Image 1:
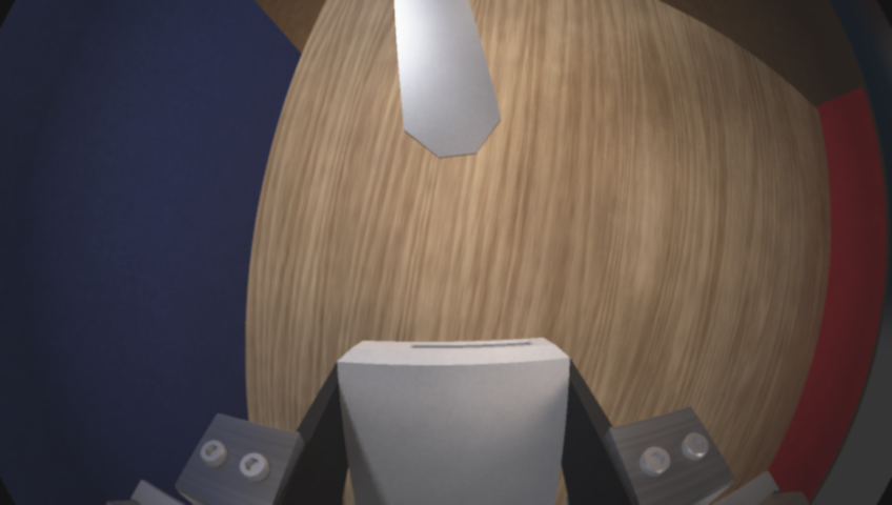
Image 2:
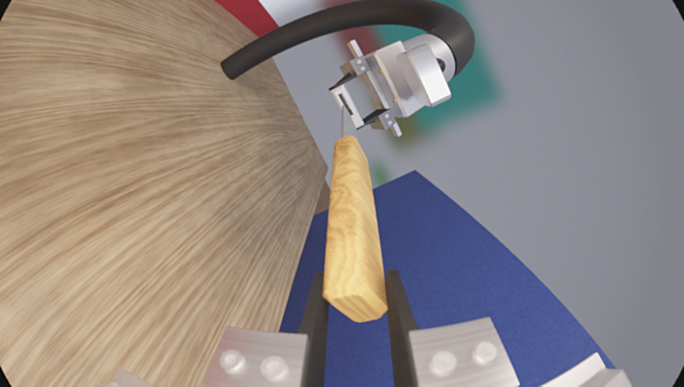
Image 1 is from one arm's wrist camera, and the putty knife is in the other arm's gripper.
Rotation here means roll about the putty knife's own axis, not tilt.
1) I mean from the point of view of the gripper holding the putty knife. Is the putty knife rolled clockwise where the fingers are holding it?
no
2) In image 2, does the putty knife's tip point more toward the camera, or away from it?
away
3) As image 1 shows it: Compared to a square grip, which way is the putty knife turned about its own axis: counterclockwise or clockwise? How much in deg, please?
24° clockwise
